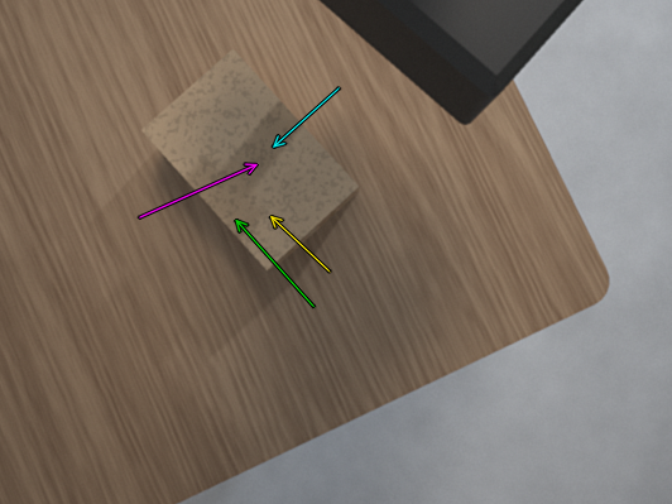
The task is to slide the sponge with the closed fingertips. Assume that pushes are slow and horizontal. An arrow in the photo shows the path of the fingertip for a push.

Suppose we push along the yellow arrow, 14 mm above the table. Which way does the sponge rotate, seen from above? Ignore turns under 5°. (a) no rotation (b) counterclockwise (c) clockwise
c
